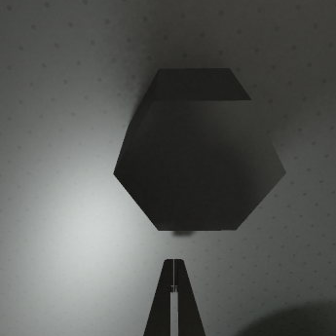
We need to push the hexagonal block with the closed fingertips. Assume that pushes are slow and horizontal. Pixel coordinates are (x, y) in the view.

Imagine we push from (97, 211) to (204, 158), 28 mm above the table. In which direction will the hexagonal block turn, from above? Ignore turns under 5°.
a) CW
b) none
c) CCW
b
